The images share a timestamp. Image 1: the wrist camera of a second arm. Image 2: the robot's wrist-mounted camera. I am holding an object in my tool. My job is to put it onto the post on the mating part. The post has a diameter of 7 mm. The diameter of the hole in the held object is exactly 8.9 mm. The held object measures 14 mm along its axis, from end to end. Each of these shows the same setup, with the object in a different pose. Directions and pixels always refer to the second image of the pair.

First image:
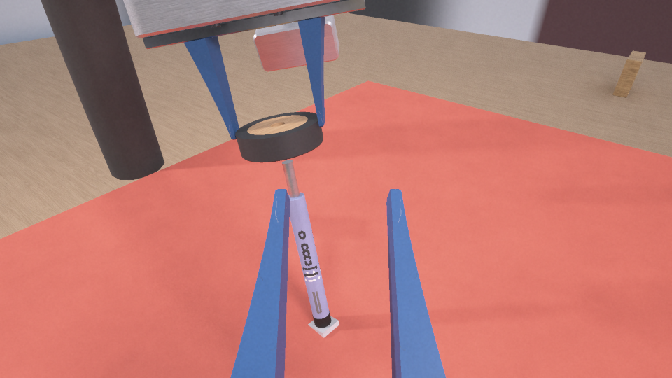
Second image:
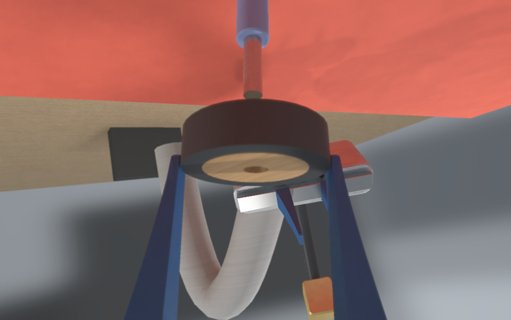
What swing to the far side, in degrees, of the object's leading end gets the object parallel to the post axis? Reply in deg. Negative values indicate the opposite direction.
2
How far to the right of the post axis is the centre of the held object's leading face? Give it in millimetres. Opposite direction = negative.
1
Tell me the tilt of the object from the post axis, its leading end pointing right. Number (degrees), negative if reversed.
0
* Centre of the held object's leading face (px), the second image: (255, 131)
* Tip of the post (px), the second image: (252, 95)
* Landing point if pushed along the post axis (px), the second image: (255, 102)
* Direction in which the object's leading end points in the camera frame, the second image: [-0.01, -0.95, 0.30]

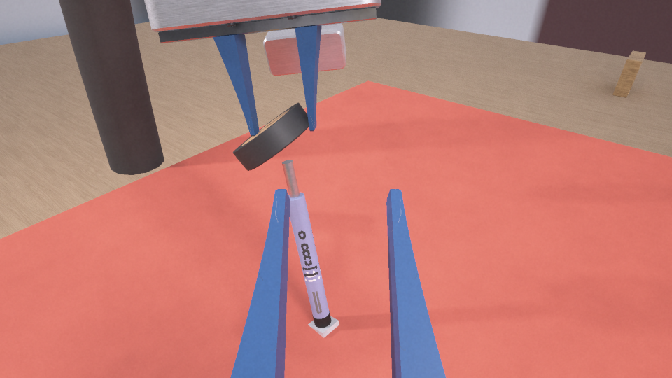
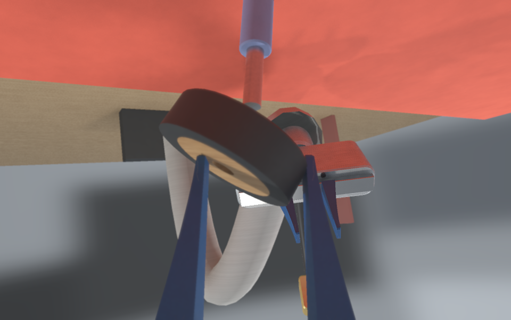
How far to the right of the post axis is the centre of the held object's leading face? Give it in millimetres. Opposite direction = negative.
-2
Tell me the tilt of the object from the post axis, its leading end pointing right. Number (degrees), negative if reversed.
26
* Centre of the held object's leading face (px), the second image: (243, 135)
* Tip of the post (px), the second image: (251, 106)
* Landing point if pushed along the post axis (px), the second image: (245, 106)
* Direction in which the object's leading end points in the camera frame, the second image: [0.49, -0.83, 0.27]
